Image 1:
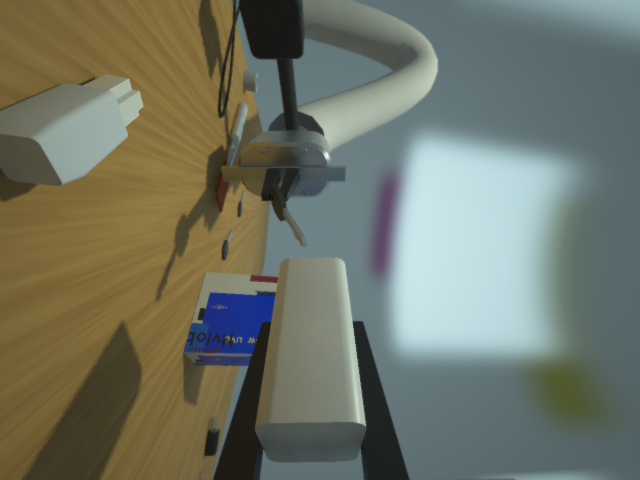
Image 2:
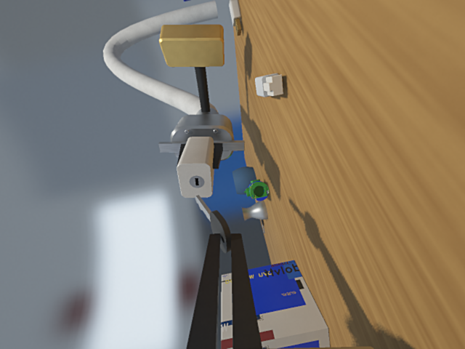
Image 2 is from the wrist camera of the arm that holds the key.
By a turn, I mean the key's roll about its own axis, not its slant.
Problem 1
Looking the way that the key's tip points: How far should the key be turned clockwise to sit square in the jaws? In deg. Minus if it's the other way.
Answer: 3.5
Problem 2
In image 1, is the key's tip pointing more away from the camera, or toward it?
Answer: Toward
